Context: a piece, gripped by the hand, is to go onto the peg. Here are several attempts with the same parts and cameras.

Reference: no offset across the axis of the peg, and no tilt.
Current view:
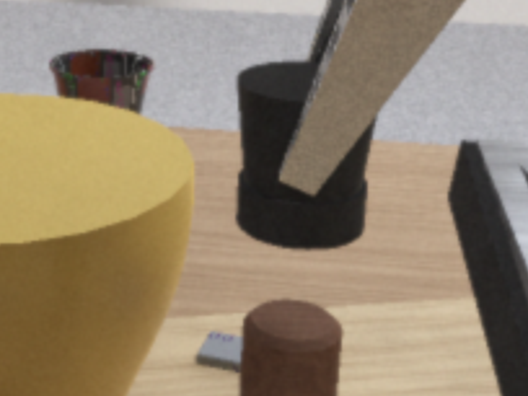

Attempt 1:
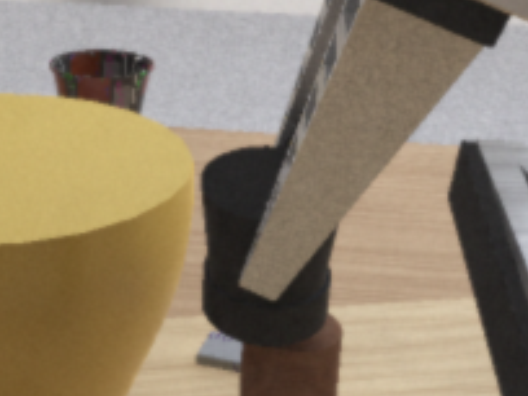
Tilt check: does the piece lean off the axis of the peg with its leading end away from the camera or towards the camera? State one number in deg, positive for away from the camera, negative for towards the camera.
9.5
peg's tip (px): (292, 318)

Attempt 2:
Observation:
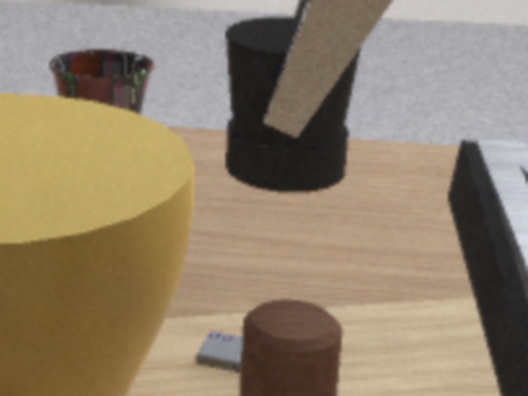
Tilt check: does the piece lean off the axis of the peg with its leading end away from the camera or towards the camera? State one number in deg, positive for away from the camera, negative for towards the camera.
1.6
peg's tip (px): (292, 318)

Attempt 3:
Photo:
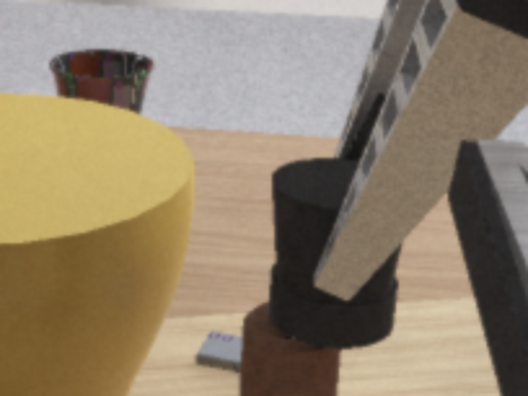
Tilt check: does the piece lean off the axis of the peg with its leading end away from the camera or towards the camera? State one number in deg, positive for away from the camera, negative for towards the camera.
-0.6
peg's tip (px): (292, 318)

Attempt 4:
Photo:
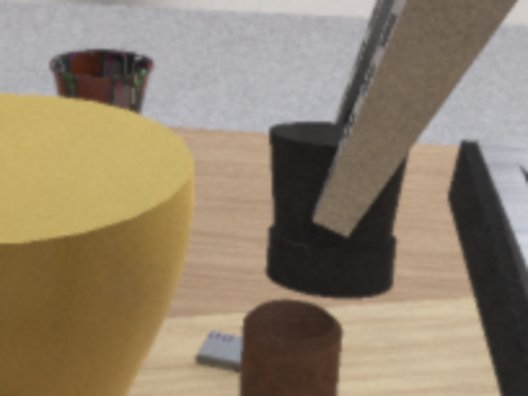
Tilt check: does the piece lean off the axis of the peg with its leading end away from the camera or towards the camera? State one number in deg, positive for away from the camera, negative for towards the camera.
-9.4
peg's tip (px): (292, 318)

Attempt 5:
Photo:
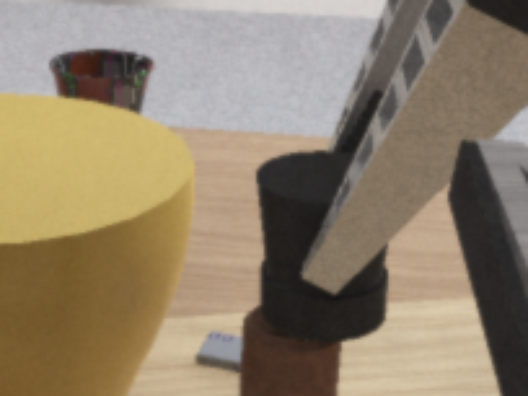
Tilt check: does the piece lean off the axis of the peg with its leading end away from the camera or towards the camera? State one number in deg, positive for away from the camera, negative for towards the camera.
0.8
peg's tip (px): (292, 318)

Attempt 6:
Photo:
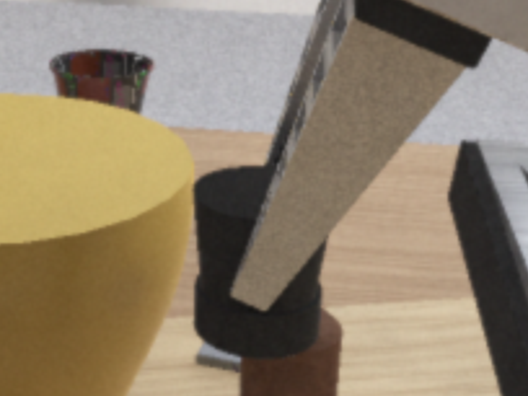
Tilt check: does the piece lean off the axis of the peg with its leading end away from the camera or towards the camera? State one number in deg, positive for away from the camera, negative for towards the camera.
0.0
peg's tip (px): (292, 318)

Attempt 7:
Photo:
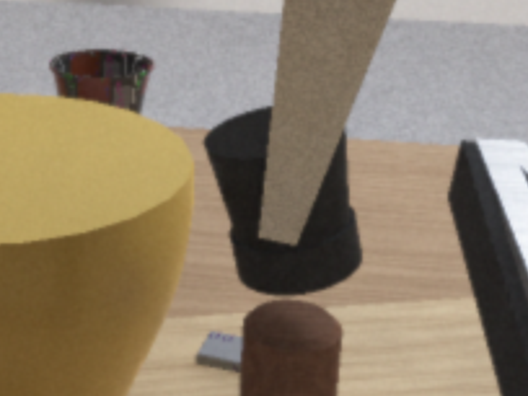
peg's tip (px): (292, 318)
